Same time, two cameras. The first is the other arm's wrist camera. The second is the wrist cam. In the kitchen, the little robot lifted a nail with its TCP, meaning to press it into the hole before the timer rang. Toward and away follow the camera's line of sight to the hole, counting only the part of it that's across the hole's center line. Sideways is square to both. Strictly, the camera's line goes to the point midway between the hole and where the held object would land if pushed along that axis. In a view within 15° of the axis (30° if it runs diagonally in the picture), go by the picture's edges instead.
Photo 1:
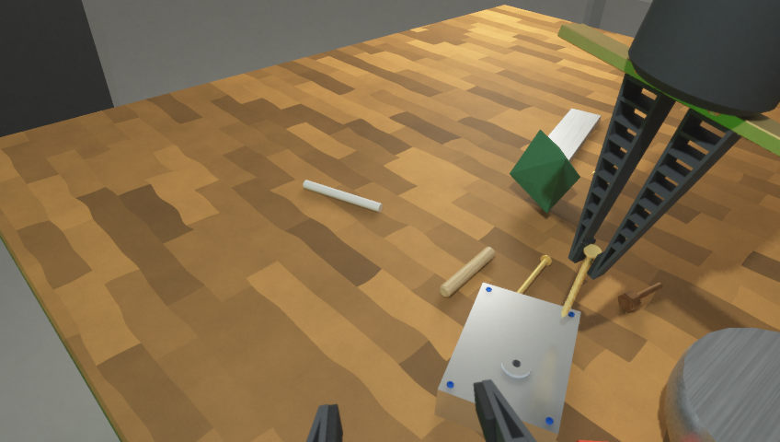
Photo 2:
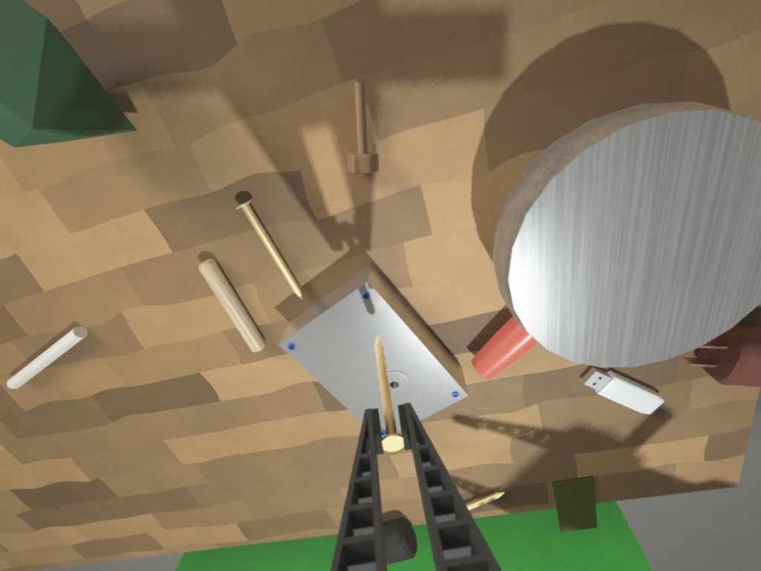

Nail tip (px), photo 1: (562, 317)
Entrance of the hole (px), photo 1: (516, 363)
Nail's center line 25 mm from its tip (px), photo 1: (573, 292)
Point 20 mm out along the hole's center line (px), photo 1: (522, 340)
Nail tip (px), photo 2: (377, 336)
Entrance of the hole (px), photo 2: (394, 385)
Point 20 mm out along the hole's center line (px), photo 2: (393, 411)
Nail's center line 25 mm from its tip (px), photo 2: (382, 371)
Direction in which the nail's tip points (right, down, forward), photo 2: [-0.10, -0.52, 0.85]
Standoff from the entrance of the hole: 9.8 mm
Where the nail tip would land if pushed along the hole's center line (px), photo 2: (378, 325)
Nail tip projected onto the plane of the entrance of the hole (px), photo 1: (558, 328)
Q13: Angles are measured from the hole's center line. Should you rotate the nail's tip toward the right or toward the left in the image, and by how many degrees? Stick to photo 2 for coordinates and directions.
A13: Toward the right, 8°
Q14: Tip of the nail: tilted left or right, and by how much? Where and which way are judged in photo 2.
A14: Left by 8°
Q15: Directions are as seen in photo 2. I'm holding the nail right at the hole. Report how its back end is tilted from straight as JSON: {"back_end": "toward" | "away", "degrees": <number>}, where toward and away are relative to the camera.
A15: {"back_end": "away", "degrees": 4}
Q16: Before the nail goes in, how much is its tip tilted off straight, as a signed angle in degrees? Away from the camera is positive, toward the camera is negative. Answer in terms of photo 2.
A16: -4°
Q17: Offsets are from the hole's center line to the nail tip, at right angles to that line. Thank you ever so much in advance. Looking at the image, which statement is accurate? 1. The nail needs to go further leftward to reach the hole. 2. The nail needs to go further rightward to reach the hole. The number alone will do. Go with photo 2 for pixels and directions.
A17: 2
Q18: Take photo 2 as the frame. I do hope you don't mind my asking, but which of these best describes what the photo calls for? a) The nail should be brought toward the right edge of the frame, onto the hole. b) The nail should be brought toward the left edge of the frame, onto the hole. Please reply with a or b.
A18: a
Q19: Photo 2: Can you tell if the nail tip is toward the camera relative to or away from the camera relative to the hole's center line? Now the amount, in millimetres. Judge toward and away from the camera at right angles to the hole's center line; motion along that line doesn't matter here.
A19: 40.3 mm toward
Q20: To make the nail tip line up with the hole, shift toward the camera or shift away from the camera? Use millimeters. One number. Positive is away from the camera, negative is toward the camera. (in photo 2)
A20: 40.3
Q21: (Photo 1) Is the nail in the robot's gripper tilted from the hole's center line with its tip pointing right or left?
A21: Left
